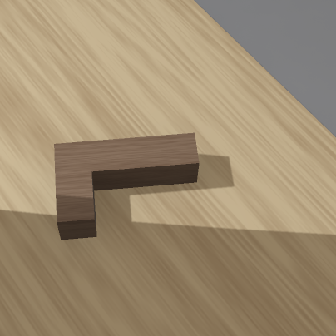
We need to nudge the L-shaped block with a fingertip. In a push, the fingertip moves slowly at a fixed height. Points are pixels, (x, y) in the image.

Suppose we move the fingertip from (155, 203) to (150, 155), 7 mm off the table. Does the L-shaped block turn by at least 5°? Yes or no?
Yes
